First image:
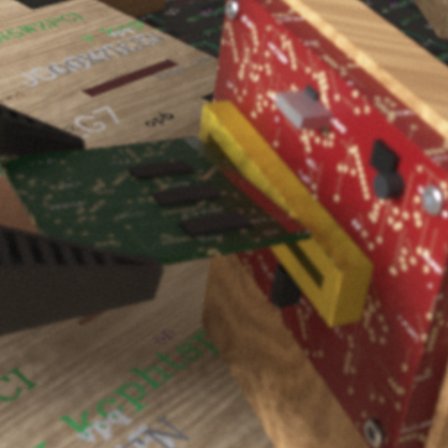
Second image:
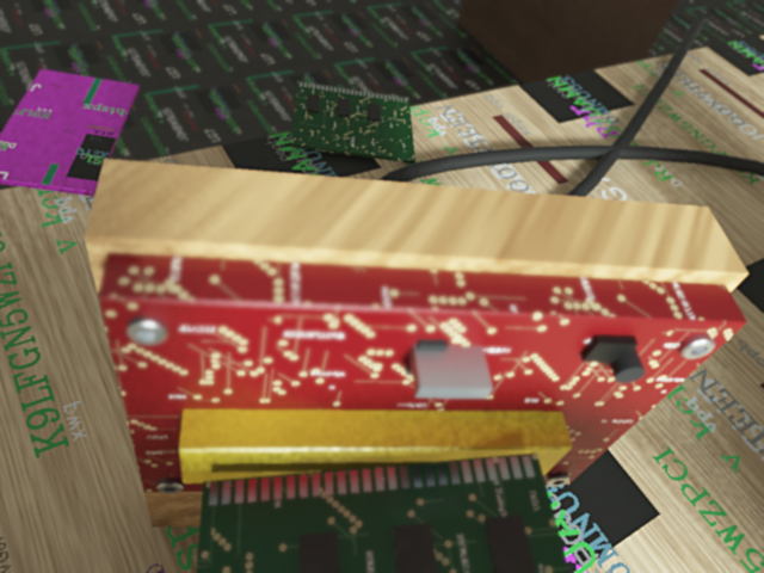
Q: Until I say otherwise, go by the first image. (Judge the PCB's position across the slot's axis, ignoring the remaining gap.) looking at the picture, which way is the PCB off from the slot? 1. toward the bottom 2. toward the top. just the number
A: 2
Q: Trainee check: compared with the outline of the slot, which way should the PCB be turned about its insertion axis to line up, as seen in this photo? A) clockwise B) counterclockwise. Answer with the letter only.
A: A
